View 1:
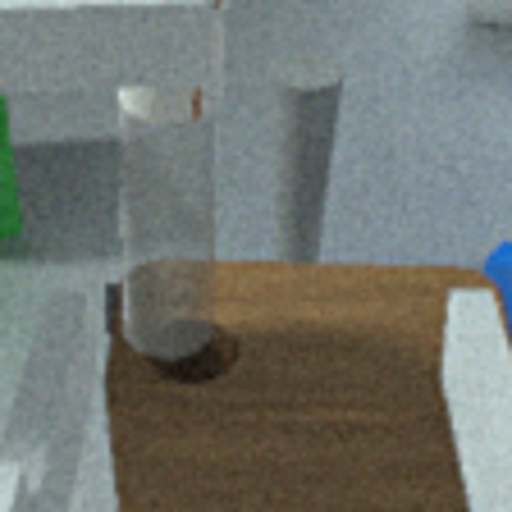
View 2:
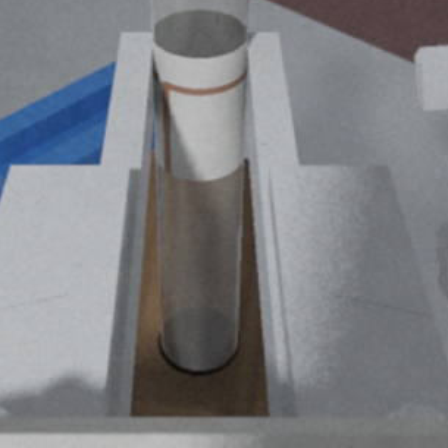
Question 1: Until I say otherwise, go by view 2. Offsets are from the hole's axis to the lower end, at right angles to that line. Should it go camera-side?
No.

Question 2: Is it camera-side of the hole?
Yes.

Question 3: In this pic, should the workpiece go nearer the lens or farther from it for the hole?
Farther

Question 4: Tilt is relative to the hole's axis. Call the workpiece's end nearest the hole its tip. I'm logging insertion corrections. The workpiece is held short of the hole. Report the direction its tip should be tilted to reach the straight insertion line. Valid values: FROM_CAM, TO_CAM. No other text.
FROM_CAM

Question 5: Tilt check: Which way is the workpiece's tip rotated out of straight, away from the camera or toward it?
The tip is rotated 2.0° toward the camera.
